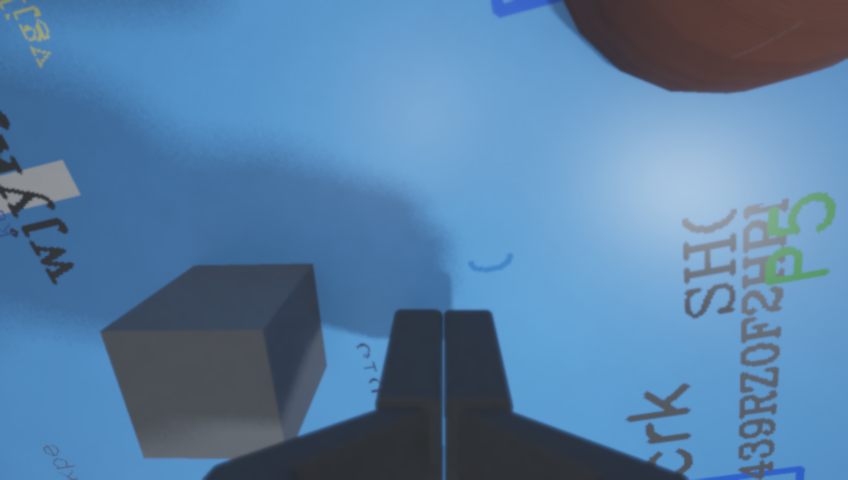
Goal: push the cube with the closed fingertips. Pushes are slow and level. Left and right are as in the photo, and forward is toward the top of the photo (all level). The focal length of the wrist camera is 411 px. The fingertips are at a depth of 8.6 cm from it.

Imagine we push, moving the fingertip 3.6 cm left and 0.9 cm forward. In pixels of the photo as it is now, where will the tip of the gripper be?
(268, 305)

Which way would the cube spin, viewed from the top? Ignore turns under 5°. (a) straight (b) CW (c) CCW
c

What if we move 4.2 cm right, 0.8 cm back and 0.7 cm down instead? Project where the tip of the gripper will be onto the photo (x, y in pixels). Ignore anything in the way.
(625, 359)
